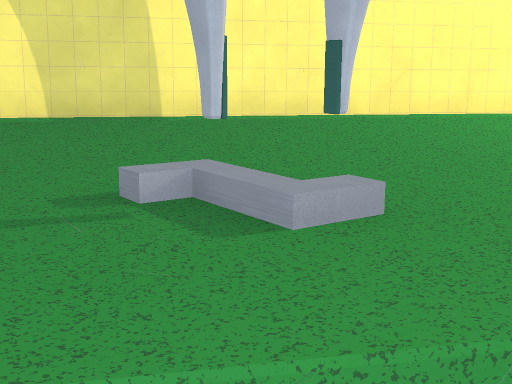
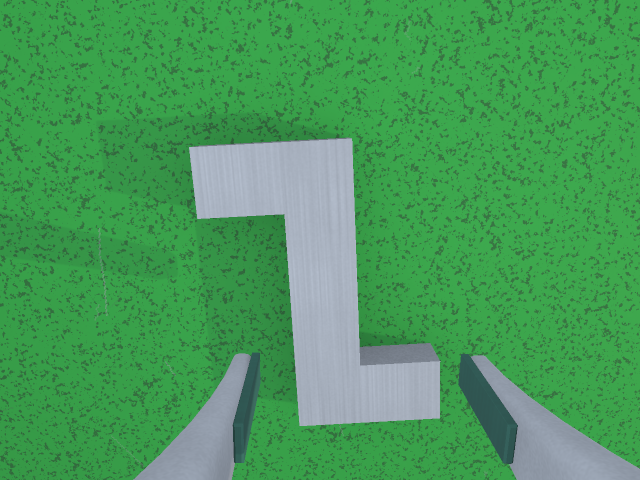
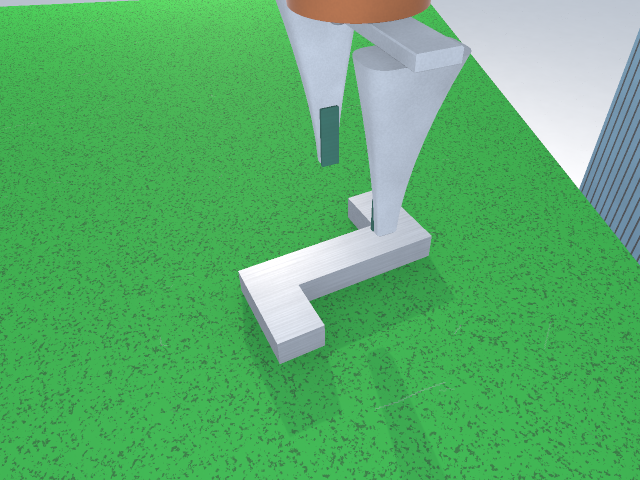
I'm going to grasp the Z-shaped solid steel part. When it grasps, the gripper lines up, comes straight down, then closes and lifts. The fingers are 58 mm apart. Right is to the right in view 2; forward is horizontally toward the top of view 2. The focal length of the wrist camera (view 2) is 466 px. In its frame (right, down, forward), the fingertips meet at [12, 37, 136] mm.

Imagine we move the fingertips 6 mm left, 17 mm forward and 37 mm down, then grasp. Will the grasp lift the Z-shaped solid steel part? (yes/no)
yes
